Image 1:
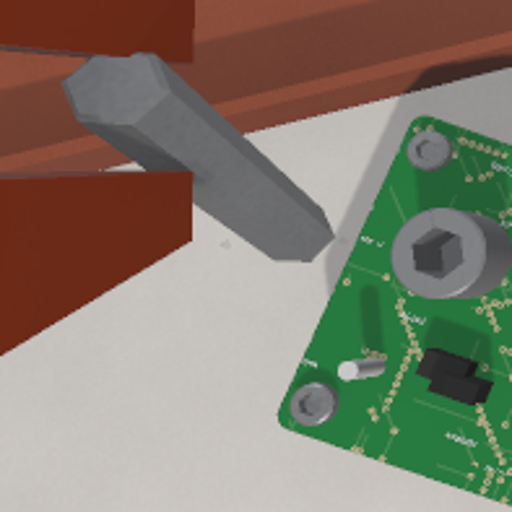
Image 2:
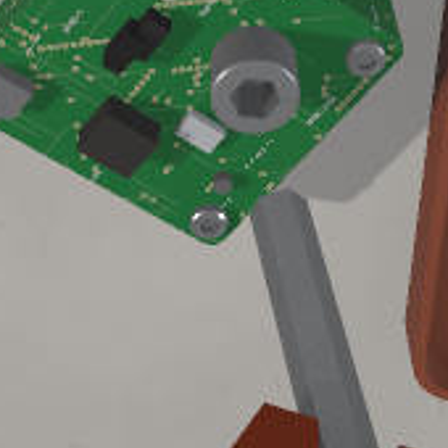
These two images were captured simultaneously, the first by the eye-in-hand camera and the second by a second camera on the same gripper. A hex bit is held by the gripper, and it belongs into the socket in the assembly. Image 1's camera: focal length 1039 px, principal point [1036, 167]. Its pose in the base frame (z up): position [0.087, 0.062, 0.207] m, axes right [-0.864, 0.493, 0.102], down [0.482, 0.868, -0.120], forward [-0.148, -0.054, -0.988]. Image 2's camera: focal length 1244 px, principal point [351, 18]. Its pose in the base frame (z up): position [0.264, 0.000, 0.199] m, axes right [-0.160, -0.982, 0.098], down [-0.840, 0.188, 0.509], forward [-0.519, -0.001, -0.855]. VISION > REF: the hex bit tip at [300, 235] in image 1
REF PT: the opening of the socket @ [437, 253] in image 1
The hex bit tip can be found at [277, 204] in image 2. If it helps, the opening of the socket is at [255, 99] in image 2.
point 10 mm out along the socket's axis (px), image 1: [406, 250]
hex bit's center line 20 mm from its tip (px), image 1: [236, 184]
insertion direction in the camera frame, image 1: [-0.10, 0.12, 0.99]
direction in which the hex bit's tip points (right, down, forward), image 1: [-0.28, 0.35, 0.90]
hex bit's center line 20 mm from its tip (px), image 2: [310, 328]
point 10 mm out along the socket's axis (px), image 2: [257, 135]
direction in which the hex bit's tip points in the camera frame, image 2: [-0.25, -0.70, 0.67]
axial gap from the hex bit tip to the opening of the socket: 0.031 m
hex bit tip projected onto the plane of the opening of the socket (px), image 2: [268, 83]
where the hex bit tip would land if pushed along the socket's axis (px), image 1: [415, 246]
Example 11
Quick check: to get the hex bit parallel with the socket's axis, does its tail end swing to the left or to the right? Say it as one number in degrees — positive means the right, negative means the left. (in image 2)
-8.9
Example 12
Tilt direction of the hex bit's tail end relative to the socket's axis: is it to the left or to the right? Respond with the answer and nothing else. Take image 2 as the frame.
right
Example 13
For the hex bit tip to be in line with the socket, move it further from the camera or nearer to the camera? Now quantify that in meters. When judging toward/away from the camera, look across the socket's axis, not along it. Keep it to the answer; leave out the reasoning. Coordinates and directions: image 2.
further, 0.003 m
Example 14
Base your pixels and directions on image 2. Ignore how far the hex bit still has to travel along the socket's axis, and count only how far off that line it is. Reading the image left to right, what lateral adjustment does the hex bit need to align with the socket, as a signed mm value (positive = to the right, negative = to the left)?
-2 mm
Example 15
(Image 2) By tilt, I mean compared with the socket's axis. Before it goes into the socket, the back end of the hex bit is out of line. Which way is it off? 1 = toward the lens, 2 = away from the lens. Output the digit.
2
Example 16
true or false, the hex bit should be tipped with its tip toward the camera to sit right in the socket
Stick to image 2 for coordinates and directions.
false
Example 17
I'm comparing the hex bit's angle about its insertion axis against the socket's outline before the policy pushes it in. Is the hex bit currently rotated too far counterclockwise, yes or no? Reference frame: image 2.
Yes.
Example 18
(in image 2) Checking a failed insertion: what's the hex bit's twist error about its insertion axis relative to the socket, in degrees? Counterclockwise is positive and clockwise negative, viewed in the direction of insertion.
18.6°
